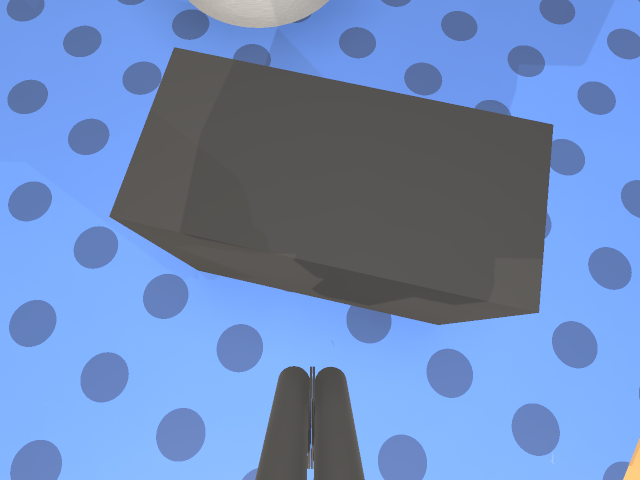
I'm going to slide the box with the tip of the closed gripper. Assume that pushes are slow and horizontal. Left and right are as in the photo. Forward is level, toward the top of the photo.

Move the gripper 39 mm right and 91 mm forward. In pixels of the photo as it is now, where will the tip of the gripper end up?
[400, 175]

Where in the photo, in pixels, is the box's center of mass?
[333, 214]

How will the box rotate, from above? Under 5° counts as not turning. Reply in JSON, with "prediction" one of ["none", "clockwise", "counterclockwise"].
{"prediction": "counterclockwise"}

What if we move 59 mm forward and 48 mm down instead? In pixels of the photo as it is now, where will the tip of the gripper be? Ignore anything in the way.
[312, 267]

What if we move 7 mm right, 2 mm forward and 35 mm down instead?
[326, 380]
